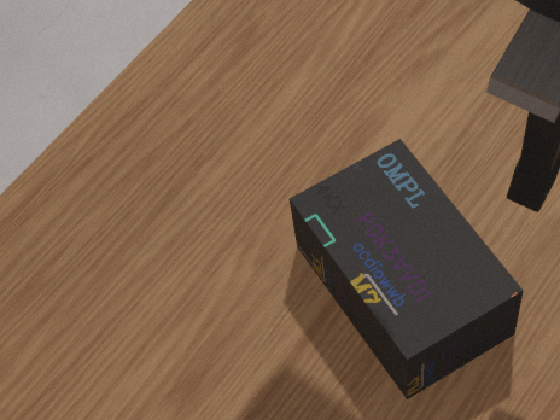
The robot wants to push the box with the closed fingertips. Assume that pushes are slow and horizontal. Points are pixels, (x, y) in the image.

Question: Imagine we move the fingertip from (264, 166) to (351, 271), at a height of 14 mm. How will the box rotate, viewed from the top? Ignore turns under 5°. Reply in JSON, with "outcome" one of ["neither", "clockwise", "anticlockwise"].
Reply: {"outcome": "anticlockwise"}
